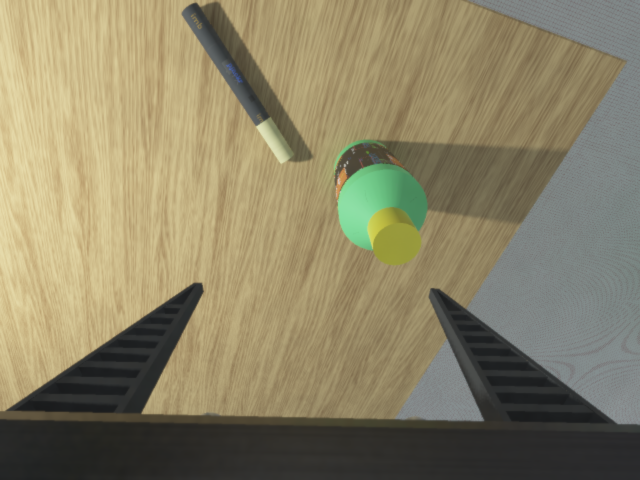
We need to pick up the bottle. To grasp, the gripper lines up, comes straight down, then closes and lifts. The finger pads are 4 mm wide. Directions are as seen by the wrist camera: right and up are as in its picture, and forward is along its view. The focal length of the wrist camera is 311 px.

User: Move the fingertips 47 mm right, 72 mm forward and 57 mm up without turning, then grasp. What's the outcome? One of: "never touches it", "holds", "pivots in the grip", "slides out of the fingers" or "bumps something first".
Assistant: never touches it
